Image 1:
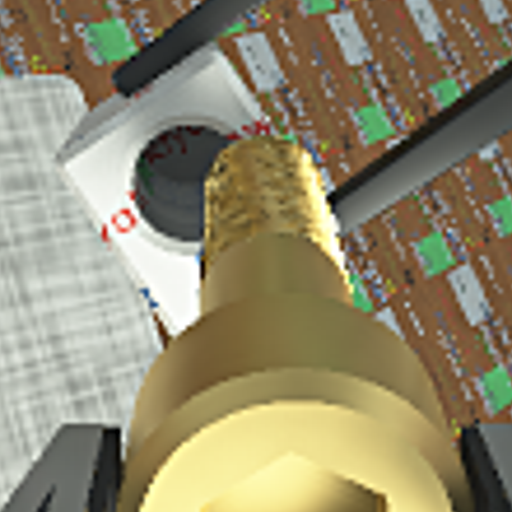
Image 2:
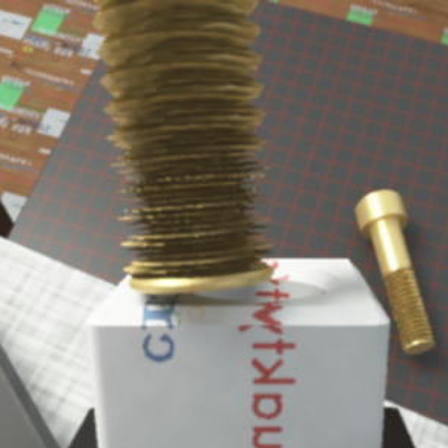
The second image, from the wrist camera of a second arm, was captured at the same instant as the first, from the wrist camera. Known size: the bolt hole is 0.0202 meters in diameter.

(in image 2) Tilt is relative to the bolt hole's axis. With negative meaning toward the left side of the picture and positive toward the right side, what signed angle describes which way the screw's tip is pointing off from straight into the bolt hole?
+4°
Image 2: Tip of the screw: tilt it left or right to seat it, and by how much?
Left by 4°
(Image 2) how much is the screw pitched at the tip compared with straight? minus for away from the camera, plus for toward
+6°
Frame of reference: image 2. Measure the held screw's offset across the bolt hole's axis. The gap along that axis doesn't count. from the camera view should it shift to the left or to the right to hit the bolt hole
to the right
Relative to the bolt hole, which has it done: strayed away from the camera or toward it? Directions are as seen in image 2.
toward
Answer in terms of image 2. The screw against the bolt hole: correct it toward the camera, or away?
away
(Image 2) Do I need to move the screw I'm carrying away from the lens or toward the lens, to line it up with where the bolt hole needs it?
I need to move it away from the lens.
